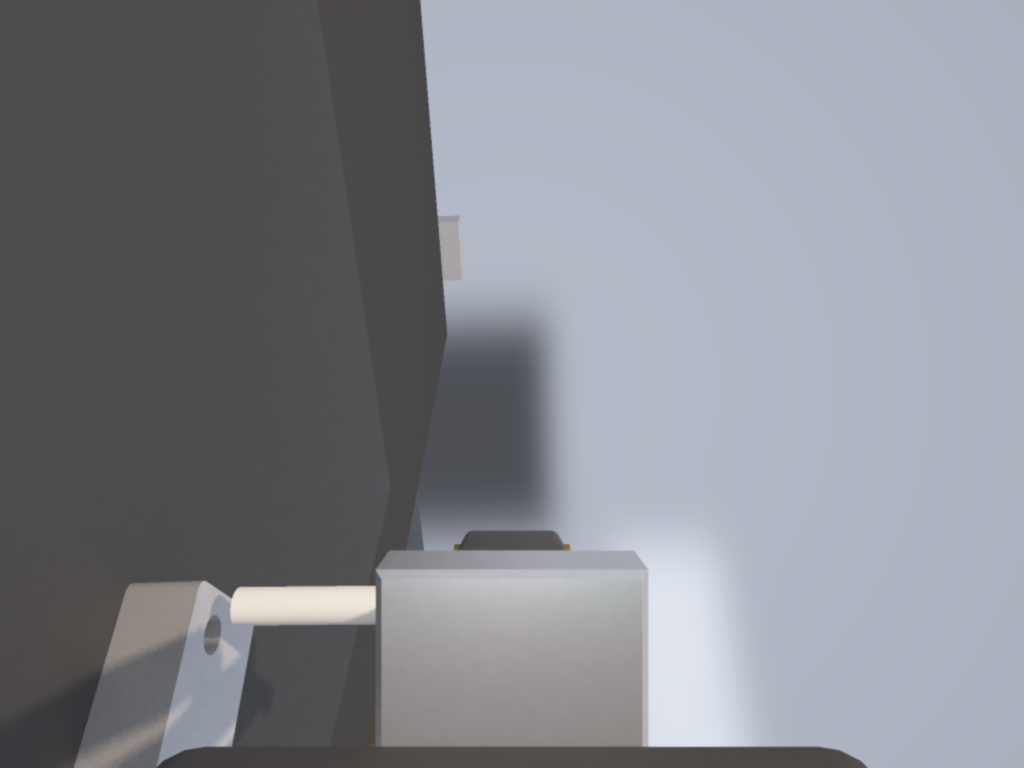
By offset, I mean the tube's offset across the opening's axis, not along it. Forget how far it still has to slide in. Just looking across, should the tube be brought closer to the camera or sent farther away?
farther away

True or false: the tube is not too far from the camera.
True

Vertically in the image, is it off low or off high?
High

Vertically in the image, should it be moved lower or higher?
Lower

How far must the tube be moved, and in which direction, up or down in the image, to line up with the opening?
6.6 mm down
